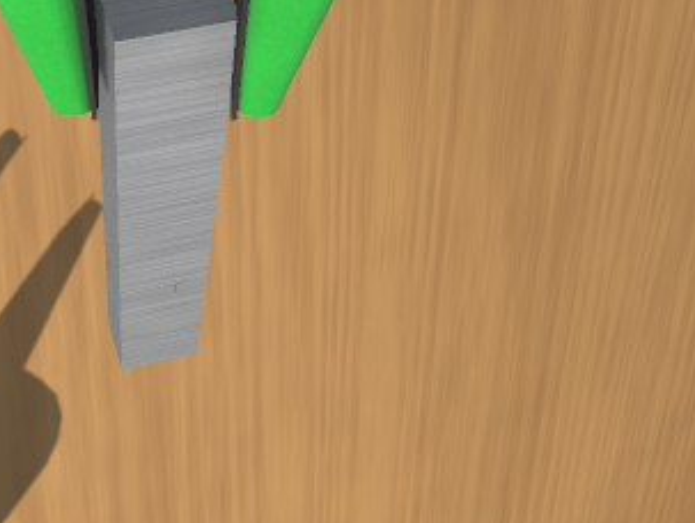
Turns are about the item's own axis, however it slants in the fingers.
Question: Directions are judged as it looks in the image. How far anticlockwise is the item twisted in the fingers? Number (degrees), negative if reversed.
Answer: 15

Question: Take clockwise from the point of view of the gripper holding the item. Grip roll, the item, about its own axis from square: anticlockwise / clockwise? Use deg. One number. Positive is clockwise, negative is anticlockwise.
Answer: -15
